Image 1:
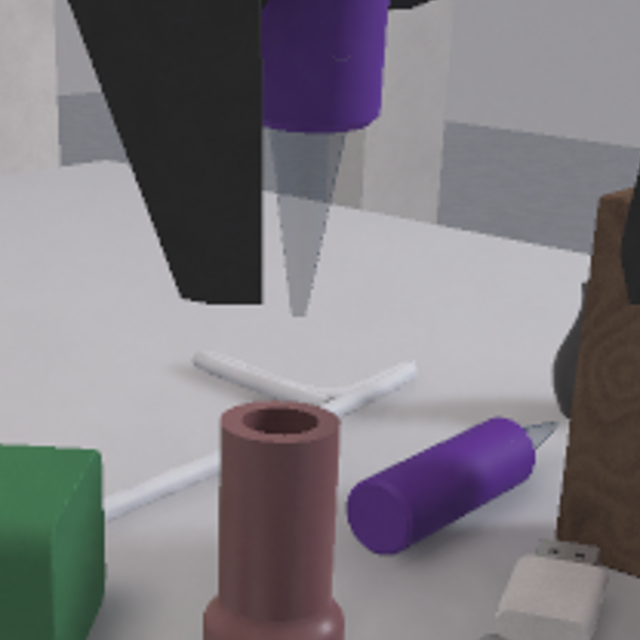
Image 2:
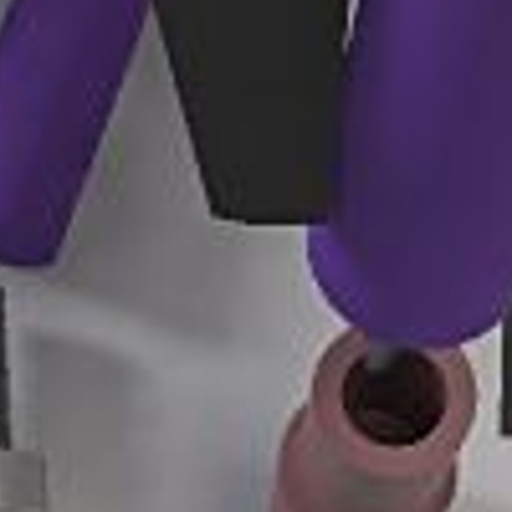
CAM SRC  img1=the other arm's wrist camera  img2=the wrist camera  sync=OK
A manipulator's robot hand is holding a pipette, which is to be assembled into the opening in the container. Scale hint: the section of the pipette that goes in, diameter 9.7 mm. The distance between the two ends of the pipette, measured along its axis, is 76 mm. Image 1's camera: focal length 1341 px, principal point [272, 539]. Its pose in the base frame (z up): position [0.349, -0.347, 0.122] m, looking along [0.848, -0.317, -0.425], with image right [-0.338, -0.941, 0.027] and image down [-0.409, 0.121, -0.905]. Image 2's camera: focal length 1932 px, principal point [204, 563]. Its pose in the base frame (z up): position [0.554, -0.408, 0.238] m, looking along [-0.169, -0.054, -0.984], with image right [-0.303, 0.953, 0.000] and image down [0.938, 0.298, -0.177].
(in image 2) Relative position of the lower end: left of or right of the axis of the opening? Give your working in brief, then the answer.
Lower end at [376, 361], opening at [394, 395]
Gap along the axis ≈ 13.6 mm
Pushed straight in, it lands at [363, 401]
Its miss has a component of 26.8 px left
Scale that way ≈ 10.62 px/mm
Offset = 26.8 / 10.62 = 2.5 mm
Answer: left
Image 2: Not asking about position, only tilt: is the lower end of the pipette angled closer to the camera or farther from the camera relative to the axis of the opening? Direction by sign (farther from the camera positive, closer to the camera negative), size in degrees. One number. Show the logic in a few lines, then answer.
If it were straight, the pipette would be seen about 17° from end-on
It's seen about 21° from end-on
Its top leans 21 - 17 = 4° farther from the camera, so its lower end points closer to the camera
Answer: -4
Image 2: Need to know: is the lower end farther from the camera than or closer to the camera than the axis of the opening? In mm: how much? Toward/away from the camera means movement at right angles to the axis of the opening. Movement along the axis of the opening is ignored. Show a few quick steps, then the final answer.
Image 2: lower end at [376, 361], opening at [394, 395]
Image 1: lower end at [298, 314], opening at [280, 420]
Let g be the gap along the axis, d the offset away from image 2's camera, and s the offset to the right in image 2
s ≈ -2.5 mm
In image 2 it looks 2.2 mm out along the axis: 0.28 g + 0.96 d + 0.02 s = 2.2
In image 1 it looks 13.6 mm out along the axis: 0.94 g - 0.32 d - 0.11 s = 13.6
Solving: g = 13.6 mm, d = -1.6 mm
Answer: 1.6 mm closer
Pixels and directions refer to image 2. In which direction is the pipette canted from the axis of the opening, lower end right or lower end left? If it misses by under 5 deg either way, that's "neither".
neither
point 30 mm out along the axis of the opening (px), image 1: [287, 186]
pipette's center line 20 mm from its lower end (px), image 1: [306, 155]
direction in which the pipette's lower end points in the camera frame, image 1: [-0.04, 0.87, 0.50]
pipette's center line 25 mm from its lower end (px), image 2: [419, 245]
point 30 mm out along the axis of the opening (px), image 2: [431, 295]
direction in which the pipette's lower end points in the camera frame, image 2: [-0.04, 0.25, 0.97]
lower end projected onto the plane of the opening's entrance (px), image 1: [294, 415]
